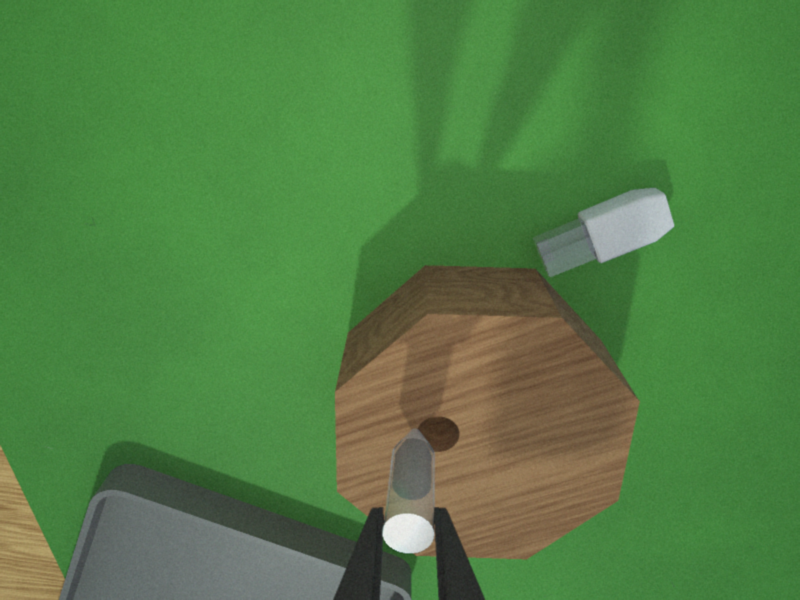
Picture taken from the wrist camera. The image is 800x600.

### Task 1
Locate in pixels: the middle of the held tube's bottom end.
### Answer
[415, 432]
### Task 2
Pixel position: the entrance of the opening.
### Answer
[437, 434]
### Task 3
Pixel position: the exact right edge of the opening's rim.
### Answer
[459, 433]
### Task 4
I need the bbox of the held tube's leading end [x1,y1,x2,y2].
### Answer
[409, 428, 420, 436]
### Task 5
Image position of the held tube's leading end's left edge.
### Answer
[409, 432]
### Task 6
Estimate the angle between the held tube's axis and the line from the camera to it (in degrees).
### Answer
36°
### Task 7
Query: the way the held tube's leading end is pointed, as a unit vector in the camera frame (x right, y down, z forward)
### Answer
[0.06, -0.40, 0.92]
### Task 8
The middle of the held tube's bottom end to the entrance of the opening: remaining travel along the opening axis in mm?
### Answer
1 mm
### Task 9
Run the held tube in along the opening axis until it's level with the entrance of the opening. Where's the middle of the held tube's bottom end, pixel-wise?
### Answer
[414, 430]
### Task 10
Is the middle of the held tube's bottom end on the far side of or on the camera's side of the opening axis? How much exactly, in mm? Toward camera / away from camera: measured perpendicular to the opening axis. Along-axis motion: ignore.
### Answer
Camera's side, 2 mm
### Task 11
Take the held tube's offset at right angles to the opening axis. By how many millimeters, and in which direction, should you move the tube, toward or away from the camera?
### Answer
2 mm away from the camera
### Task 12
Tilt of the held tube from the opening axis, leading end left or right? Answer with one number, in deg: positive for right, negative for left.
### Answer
3
